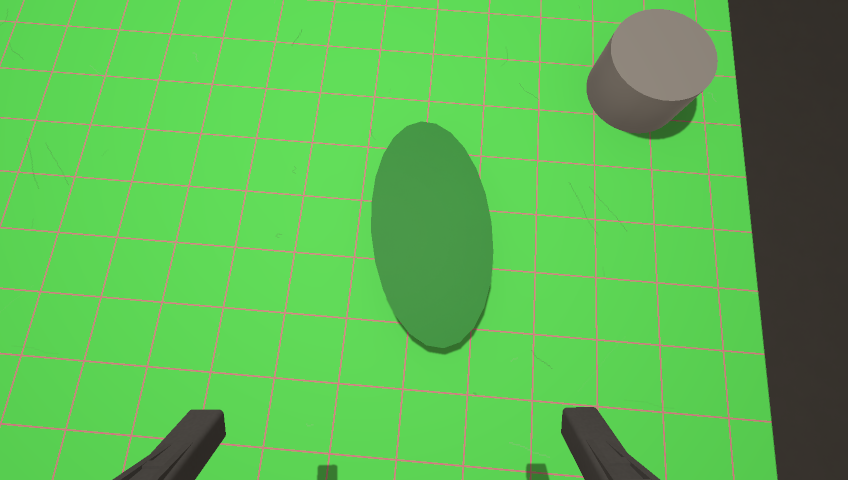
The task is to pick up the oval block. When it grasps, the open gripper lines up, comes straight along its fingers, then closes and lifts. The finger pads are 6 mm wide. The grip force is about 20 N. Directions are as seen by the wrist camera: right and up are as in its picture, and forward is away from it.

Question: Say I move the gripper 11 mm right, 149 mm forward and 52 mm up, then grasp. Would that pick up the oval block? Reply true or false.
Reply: true
